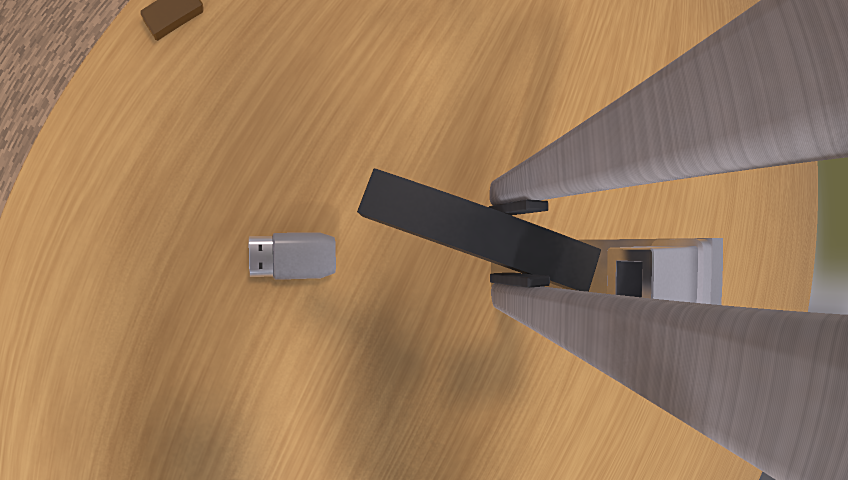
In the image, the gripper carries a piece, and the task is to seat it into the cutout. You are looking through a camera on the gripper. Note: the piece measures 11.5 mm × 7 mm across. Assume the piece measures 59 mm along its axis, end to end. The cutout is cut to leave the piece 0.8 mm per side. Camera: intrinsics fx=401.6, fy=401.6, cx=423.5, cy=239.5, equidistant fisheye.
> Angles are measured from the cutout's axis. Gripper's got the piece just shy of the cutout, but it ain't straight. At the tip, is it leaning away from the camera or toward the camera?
Toward
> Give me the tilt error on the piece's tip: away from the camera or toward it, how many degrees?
Toward the camera, 24°
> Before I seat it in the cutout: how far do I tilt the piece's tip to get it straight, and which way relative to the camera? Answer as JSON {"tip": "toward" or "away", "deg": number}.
{"tip": "away", "deg": 24}
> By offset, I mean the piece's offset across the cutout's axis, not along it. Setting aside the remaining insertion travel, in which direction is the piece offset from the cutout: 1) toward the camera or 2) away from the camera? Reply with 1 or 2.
2
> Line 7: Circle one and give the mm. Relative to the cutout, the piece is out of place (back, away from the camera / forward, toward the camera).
Back, away from the camera, 4 mm
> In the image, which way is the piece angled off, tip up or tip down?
Tip down
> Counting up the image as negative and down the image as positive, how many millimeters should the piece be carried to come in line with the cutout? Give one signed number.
+5 mm
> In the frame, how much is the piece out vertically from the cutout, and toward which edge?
5 mm, toward the top edge
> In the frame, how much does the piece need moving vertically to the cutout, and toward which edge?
5 mm, toward the bottom edge
